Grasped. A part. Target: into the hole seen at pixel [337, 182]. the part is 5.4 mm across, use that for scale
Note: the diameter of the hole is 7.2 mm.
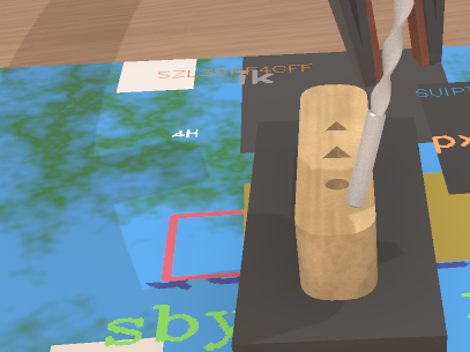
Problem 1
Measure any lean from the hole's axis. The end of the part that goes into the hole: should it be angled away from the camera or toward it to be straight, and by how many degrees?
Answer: Away from the camera, 6°
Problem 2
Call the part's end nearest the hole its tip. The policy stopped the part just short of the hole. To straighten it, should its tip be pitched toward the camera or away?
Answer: Its tip should be pitched away from the camera.
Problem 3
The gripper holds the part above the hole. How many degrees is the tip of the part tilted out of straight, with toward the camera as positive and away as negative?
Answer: +6°
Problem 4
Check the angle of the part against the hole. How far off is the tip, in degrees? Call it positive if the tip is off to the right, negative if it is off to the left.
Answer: -15°
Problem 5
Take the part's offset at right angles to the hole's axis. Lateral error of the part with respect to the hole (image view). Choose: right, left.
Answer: Right
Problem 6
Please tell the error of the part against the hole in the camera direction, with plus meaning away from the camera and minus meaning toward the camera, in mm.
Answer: -14 mm
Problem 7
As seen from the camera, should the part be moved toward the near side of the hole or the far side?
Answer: far
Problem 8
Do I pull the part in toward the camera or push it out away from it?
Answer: Push it out away from the camera, 14 mm.
